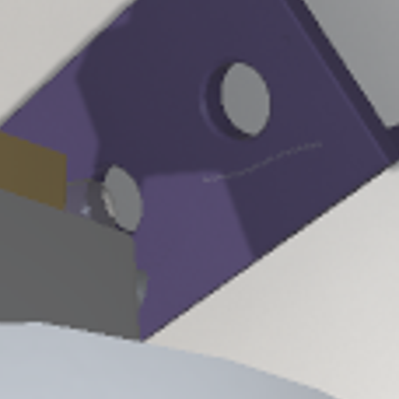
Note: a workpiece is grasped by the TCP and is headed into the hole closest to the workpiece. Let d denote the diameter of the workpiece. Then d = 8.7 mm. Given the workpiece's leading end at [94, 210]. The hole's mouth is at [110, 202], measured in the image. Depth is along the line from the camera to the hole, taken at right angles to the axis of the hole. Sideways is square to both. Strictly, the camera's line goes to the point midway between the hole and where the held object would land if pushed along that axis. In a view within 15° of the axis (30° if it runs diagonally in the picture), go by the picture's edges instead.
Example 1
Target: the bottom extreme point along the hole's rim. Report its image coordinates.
[121, 237]

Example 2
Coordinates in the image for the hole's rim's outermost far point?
[85, 210]

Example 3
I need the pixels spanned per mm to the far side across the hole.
5.4

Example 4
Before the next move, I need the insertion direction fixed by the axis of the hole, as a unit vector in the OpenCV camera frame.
[0.63, -0.04, 0.78]

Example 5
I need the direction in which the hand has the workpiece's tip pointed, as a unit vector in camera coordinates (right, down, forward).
[0.64, 0.05, 0.77]

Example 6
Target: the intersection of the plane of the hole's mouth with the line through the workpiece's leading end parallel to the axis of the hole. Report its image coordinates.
[109, 205]

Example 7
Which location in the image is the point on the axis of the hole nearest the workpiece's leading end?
[96, 207]

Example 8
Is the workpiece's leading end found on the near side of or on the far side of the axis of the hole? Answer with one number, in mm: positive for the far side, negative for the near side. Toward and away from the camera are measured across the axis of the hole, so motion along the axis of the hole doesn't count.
0

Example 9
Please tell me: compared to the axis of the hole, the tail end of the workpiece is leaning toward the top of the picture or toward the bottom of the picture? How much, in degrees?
5 degrees up
